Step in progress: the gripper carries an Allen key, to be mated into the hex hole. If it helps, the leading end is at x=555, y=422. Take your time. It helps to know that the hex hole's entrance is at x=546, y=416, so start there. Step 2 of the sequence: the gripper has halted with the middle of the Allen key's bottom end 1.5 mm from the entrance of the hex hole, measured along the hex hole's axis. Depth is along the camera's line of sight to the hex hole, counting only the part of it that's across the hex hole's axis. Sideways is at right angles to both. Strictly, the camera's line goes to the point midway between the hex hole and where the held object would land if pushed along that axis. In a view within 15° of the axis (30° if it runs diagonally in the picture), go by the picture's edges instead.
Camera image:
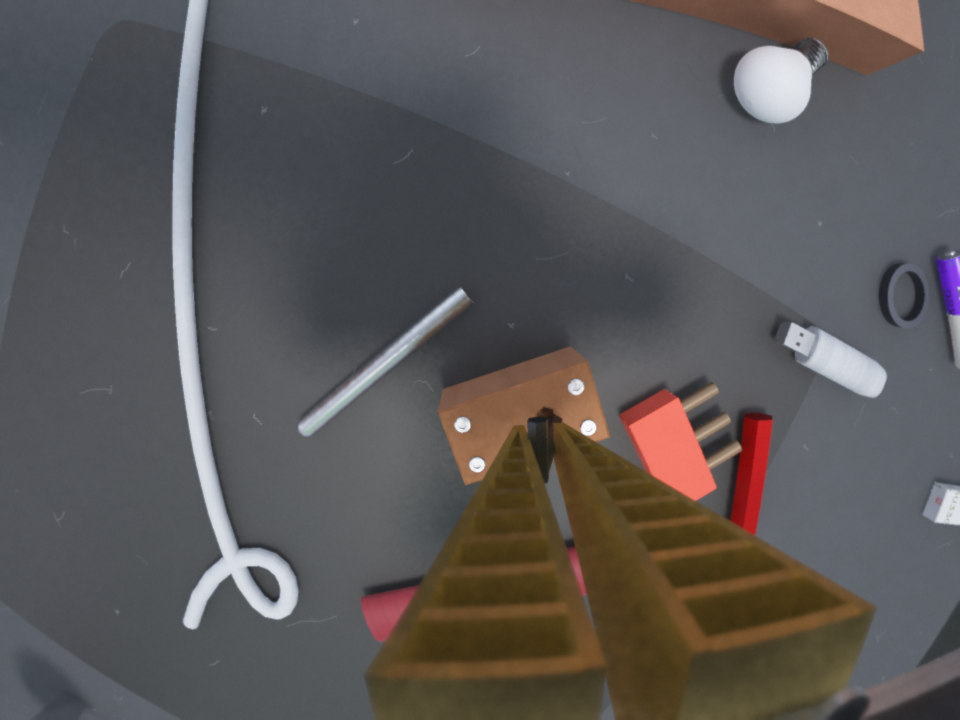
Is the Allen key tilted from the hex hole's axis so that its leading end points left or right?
right
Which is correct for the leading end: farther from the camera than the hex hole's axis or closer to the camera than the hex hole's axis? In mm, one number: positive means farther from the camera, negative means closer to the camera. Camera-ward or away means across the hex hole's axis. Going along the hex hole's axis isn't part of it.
2.2
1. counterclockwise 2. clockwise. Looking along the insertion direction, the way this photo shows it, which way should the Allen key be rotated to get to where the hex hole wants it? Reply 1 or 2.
1
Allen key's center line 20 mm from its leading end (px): x=546, y=448
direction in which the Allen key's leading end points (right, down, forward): [0.24, -0.21, 0.95]
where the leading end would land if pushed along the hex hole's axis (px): x=554, y=420
